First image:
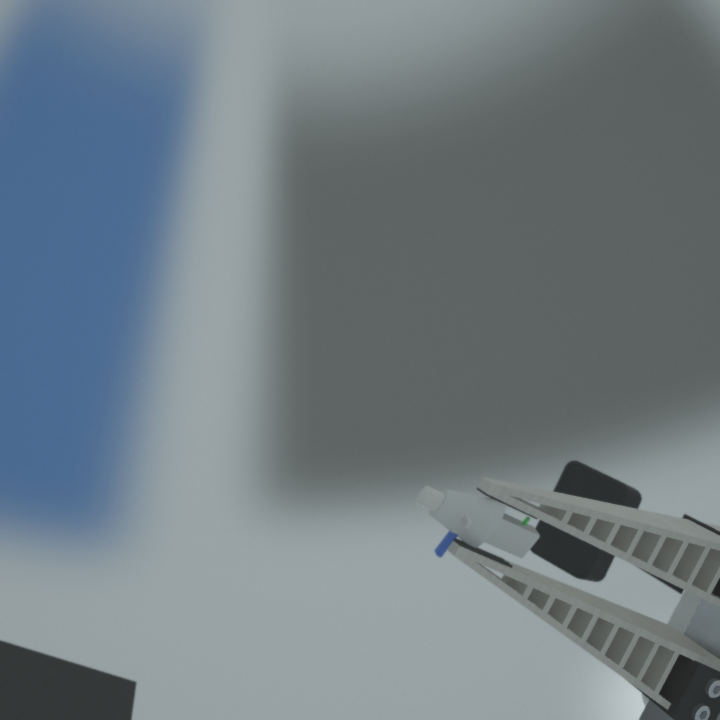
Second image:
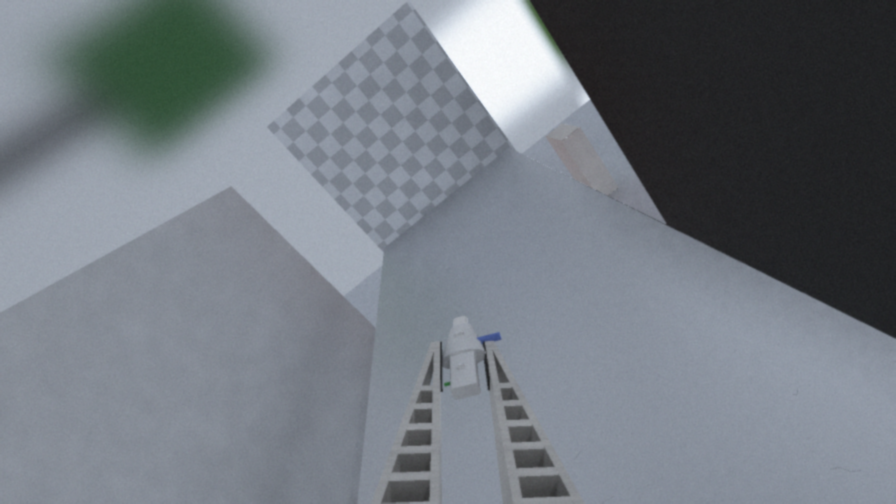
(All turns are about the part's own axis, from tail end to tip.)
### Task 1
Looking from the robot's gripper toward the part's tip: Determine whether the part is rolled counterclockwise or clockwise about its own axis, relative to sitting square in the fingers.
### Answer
counterclockwise
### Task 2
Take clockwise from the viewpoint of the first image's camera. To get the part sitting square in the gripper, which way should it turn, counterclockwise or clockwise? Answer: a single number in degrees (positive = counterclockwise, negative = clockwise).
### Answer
15.4
